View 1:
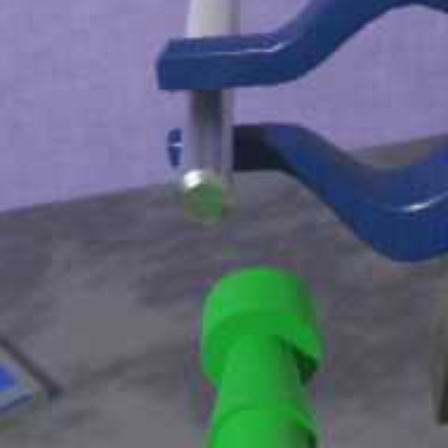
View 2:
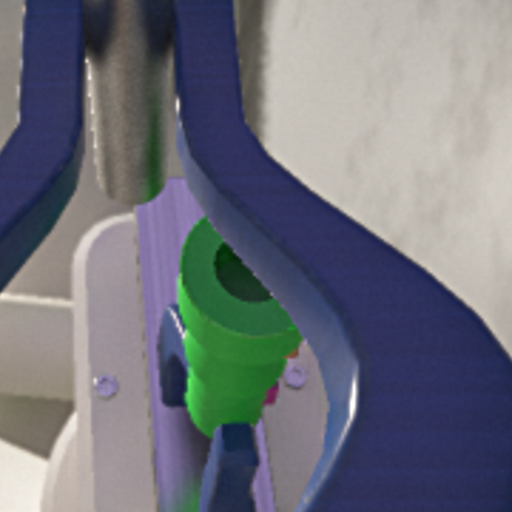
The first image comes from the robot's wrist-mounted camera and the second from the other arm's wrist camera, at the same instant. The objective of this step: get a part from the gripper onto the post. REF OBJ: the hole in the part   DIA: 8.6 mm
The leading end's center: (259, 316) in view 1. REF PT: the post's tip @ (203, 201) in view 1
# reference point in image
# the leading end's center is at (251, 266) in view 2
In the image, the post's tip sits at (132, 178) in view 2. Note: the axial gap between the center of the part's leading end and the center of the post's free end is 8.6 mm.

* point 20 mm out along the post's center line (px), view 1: (198, 288)
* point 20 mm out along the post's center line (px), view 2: (134, 253)
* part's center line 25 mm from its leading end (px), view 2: (236, 342)
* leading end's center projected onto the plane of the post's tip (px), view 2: (258, 233)
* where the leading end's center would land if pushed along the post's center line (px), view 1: (259, 281)
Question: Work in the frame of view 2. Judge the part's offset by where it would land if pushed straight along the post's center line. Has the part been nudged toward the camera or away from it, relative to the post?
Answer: Toward it
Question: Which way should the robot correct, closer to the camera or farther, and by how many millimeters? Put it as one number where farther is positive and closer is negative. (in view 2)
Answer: +5.1 mm
